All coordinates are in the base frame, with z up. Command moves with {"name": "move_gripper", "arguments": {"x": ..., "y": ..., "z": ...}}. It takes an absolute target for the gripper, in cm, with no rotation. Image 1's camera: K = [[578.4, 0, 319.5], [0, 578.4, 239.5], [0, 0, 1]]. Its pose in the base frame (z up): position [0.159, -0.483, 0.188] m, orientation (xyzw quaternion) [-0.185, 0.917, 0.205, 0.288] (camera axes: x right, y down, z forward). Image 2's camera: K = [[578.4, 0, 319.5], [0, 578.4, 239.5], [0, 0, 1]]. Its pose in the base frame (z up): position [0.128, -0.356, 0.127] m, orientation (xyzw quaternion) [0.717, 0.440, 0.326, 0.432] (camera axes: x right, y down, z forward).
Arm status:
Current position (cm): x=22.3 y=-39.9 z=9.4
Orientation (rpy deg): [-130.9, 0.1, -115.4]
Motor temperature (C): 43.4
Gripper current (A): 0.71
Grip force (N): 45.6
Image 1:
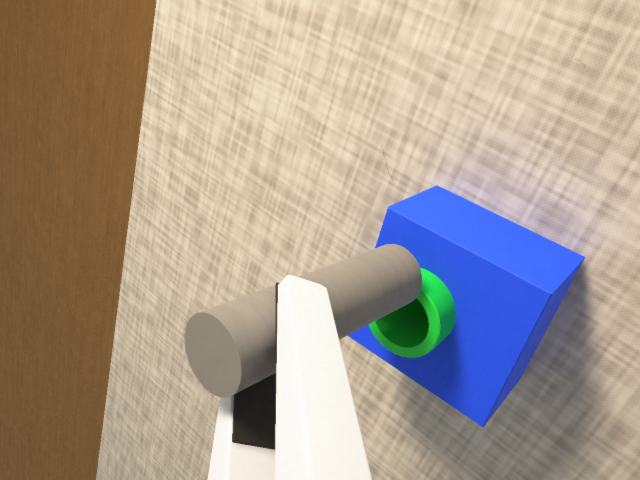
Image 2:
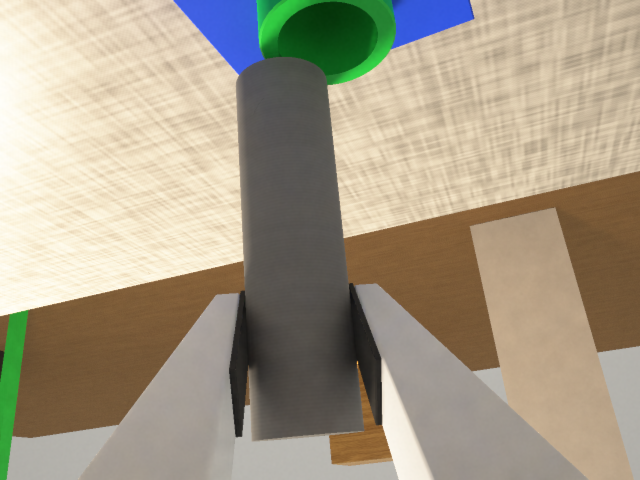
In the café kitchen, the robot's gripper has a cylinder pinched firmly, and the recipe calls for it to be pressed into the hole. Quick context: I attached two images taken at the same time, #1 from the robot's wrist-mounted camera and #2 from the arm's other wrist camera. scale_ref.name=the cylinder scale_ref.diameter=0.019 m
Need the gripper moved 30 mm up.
{"name": "move_gripper", "arguments": {"x": 22.3, "y": -39.9, "z": 12.4}}
